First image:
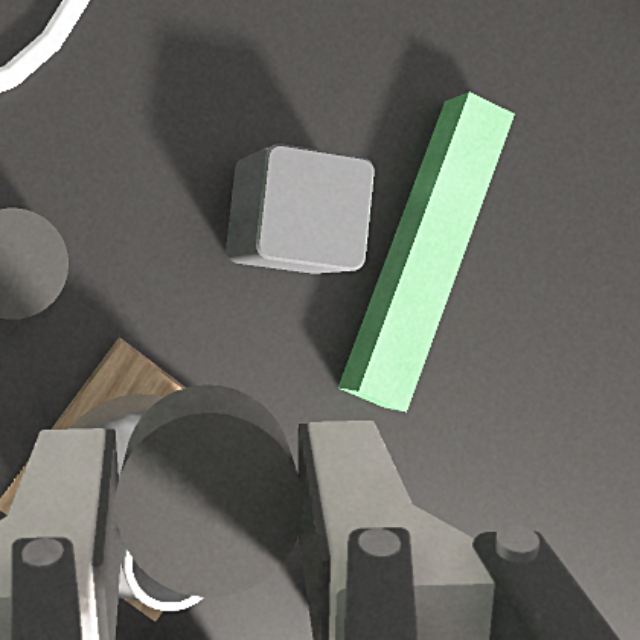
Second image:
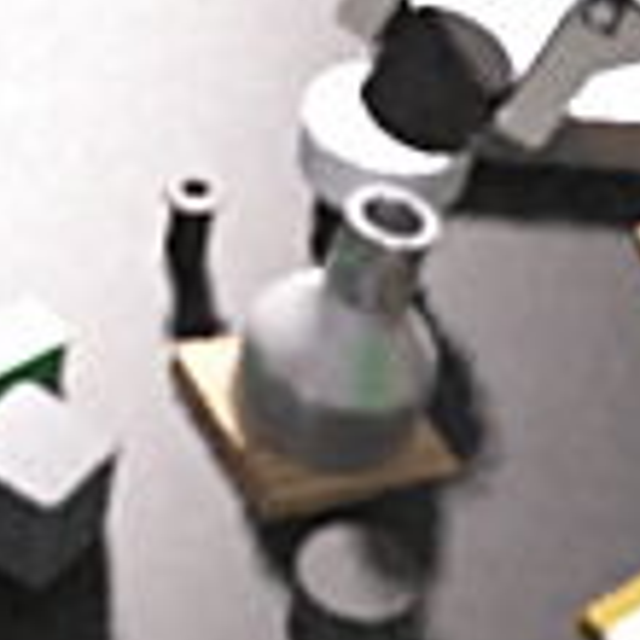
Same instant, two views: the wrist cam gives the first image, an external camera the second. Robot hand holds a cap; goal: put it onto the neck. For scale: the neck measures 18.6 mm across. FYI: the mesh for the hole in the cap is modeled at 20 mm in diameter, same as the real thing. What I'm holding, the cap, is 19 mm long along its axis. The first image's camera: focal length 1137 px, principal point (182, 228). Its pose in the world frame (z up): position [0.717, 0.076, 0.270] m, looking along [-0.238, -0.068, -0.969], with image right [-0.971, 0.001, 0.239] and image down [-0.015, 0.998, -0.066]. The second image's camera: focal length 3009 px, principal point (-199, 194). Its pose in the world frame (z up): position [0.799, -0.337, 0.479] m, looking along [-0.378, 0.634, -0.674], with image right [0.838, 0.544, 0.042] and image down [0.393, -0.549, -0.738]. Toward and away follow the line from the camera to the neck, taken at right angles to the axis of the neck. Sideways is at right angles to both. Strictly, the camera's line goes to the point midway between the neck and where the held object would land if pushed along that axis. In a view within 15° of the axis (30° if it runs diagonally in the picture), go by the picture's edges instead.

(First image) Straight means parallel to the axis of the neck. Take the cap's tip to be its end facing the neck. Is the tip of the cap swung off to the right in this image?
Yes.

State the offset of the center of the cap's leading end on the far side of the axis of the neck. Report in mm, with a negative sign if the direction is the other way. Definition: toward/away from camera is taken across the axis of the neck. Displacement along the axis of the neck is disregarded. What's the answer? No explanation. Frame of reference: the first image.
-27.4
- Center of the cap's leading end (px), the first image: (208, 467)
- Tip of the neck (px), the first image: (172, 563)
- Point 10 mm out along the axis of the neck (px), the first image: (180, 581)
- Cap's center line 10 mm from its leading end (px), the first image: (208, 486)
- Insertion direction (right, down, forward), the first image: [-0.15, -0.05, 0.99]
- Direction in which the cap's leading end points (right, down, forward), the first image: [0.01, -0.06, 1.00]
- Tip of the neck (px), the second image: (393, 216)
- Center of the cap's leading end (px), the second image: (413, 115)
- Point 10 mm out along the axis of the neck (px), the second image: (408, 180)
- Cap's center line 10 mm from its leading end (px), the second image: (437, 78)
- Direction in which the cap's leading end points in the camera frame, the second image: [-0.32, 0.68, 0.66]
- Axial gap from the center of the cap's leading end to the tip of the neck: 45.7 mm
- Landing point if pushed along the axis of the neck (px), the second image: (344, 291)
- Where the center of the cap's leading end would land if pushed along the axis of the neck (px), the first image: (165, 404)
